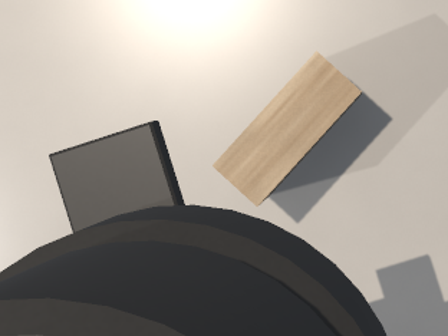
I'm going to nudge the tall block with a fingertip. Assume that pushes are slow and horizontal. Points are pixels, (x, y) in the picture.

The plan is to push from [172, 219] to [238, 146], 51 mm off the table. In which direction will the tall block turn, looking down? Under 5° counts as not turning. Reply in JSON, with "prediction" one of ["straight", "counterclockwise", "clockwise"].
{"prediction": "clockwise"}
